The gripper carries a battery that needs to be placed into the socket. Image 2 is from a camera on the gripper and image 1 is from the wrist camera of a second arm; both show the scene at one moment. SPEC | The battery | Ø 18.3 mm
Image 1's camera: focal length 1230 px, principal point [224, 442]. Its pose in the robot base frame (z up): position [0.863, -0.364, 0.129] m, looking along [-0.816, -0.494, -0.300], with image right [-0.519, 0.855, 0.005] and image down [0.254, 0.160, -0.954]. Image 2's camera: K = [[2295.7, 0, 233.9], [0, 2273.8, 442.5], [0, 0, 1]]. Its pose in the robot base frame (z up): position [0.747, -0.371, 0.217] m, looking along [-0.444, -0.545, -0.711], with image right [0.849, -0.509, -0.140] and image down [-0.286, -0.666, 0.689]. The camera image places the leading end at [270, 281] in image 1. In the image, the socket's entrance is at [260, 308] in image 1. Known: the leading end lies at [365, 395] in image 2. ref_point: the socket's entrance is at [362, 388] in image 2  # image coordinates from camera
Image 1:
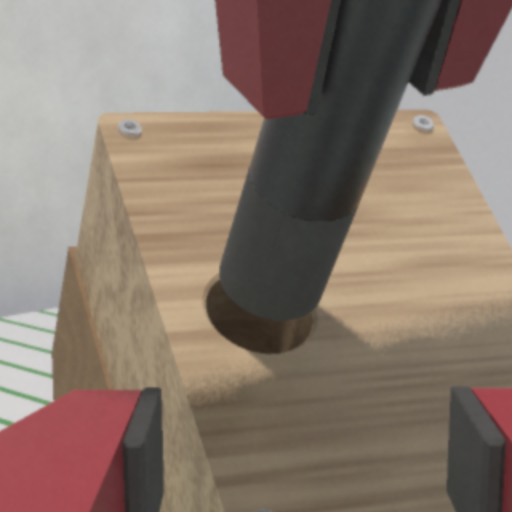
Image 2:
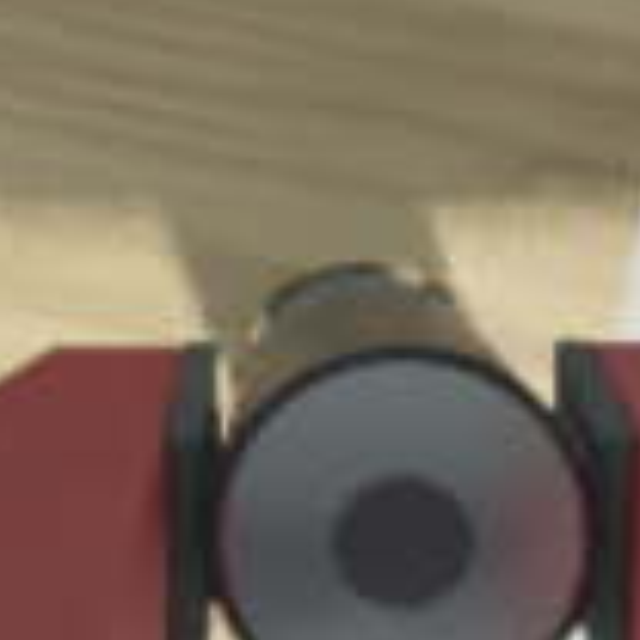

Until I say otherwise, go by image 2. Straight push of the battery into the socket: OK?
Yes. It's lined up and straight, so push it straight in.
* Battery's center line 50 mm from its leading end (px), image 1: [357, 34]
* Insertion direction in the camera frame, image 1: [-0.21, 0.59, 0.78]
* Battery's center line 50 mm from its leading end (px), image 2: [390, 493]
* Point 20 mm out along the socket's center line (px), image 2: [370, 417]
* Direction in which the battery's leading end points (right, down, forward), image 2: [0.03, -0.12, 0.99]
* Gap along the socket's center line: 7.1 mm
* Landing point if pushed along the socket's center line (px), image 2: [362, 386]
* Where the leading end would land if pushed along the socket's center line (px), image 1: [260, 309]
